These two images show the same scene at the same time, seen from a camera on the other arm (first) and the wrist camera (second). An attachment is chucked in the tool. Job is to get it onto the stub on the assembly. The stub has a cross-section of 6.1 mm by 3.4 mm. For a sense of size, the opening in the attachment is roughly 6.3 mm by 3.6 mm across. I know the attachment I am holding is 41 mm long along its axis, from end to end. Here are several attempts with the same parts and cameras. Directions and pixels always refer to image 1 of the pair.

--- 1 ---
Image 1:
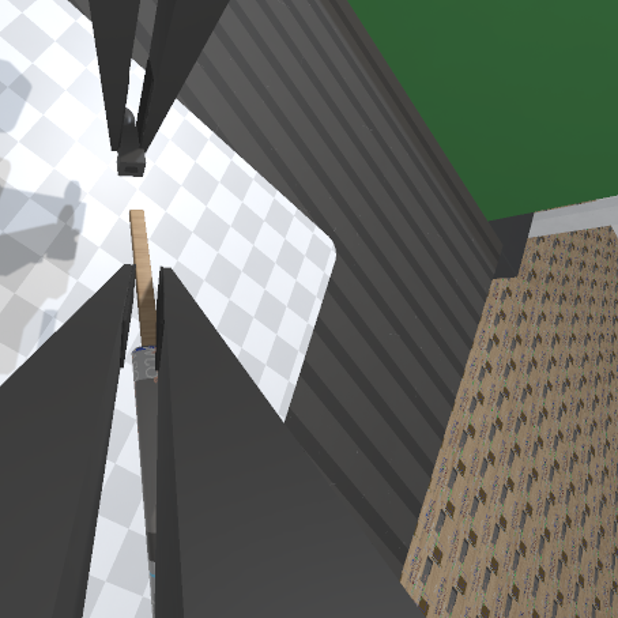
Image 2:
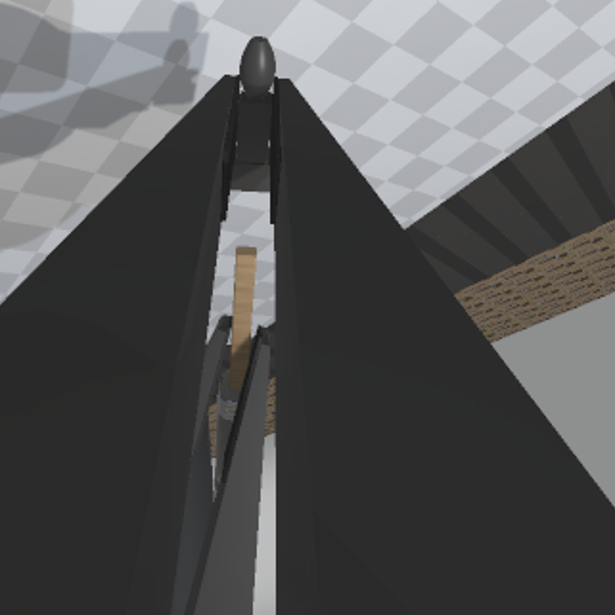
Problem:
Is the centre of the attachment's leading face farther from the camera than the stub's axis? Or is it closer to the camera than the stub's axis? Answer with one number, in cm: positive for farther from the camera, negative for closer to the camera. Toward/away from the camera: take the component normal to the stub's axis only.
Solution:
0.00
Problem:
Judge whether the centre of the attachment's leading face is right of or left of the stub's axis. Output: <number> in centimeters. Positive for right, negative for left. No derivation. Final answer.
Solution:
0.00
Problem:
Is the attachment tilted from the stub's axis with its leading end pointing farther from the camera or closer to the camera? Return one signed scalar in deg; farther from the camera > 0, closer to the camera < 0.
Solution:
0
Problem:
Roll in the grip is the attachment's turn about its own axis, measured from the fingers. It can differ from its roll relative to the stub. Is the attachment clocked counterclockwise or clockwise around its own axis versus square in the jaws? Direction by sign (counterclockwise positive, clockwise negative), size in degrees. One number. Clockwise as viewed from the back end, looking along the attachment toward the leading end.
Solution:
0
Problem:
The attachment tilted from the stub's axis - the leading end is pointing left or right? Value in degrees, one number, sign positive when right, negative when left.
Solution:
0
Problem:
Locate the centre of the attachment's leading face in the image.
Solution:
[131, 169]
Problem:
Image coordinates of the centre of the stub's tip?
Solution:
[136, 212]
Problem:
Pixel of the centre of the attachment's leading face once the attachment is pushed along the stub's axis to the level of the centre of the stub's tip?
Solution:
[136, 212]
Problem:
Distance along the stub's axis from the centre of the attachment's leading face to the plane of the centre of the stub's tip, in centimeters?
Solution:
2.40 cm

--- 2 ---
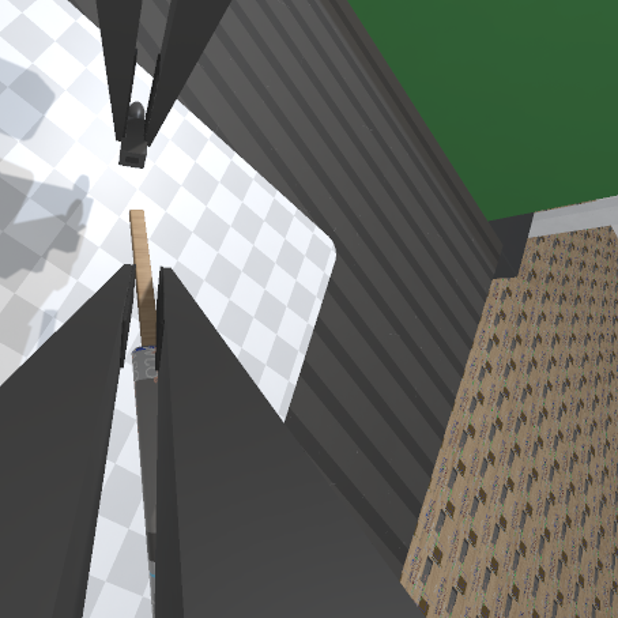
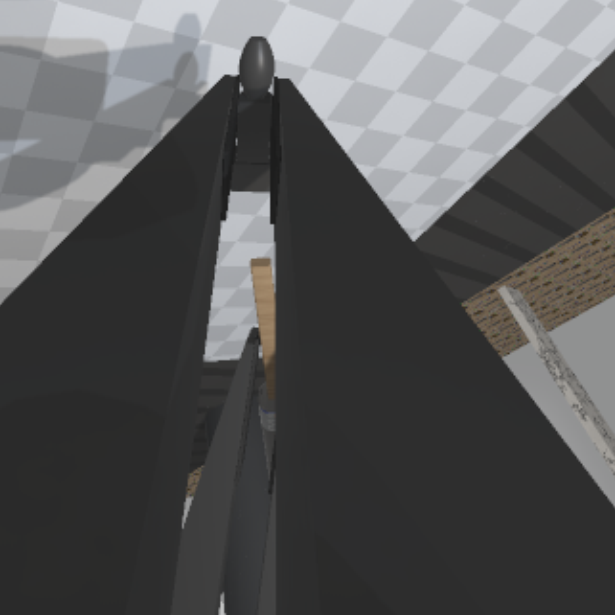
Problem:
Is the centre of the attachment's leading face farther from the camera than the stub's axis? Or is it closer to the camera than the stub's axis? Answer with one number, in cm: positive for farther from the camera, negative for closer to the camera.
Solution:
-0.11
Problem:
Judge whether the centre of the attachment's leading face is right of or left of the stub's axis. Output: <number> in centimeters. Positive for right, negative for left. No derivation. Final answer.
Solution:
+0.07
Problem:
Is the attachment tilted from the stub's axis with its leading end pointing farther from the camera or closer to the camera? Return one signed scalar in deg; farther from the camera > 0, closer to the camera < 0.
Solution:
-2
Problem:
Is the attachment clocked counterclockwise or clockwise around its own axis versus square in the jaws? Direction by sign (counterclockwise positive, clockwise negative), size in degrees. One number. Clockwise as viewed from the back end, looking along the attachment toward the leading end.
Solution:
0
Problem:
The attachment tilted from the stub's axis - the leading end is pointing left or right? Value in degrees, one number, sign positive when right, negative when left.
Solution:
-8
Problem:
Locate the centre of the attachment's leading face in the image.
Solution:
[132, 160]
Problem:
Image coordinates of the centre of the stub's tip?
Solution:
[136, 212]
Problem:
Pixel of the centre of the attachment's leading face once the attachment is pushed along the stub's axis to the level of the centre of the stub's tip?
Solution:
[137, 210]
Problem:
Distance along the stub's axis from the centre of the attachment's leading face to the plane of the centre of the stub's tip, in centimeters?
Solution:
2.88 cm

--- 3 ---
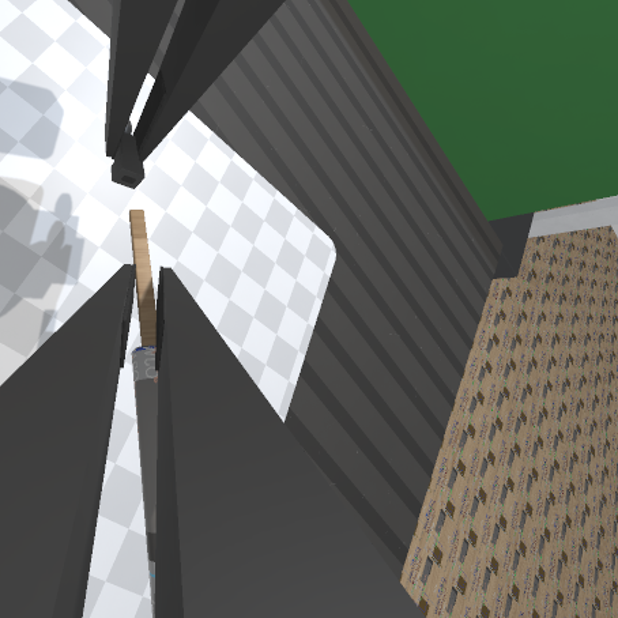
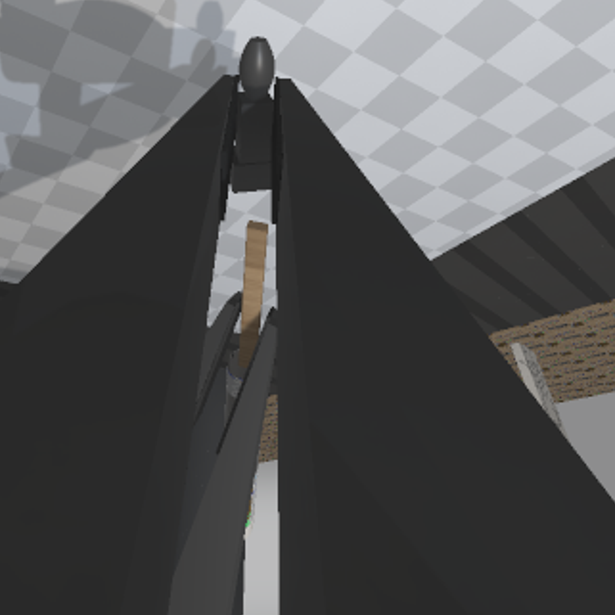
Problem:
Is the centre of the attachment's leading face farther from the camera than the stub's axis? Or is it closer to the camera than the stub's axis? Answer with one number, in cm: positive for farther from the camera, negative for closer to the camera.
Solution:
-0.23
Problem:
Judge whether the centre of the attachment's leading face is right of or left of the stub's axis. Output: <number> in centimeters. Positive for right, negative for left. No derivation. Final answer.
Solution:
-0.18
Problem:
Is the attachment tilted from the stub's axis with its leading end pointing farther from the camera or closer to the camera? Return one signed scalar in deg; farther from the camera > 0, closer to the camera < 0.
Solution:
+1
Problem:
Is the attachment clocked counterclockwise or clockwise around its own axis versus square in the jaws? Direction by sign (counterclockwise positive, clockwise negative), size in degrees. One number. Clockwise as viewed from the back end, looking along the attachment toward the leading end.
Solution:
+13
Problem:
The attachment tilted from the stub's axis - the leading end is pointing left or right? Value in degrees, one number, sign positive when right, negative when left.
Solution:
0
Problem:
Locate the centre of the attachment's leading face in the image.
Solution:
[128, 179]
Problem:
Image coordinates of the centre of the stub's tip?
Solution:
[136, 212]
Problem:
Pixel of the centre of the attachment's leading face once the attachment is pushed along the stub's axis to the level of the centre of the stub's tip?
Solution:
[131, 209]
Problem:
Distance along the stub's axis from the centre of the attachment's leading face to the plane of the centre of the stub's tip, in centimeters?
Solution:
1.61 cm

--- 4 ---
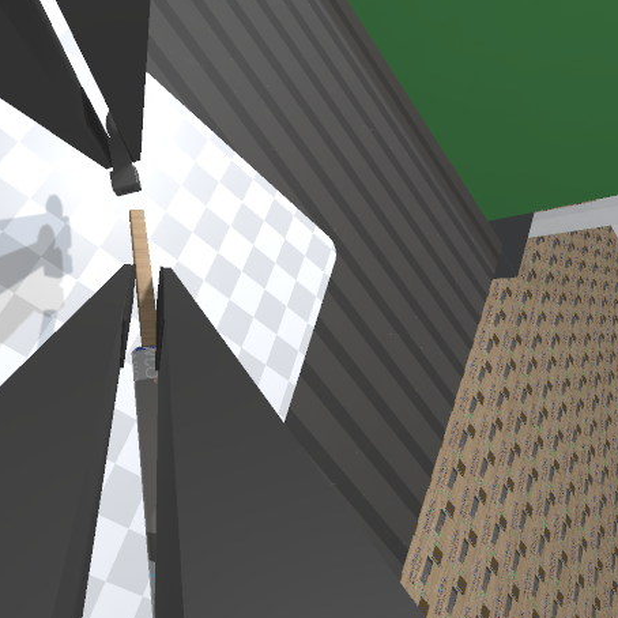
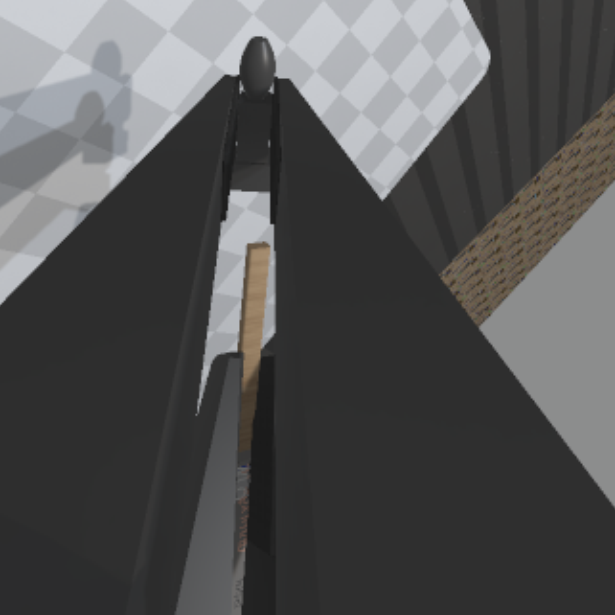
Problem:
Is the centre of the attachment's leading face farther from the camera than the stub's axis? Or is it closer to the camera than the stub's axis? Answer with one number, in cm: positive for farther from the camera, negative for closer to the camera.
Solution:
+0.43
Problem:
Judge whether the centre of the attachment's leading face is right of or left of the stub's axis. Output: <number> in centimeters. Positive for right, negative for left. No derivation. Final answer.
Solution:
-0.29
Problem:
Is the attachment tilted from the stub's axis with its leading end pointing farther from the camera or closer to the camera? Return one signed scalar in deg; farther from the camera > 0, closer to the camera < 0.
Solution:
+17
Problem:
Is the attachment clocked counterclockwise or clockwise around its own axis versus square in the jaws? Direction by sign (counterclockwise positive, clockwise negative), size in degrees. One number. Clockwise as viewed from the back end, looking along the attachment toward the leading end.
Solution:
0
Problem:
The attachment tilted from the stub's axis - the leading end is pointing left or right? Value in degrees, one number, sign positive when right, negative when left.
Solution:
+5
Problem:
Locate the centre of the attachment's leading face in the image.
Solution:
[127, 190]
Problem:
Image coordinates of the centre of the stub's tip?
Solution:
[136, 212]
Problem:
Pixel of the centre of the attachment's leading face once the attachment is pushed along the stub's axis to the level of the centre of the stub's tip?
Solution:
[130, 218]
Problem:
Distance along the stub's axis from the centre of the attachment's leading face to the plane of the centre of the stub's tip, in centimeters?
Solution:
1.59 cm
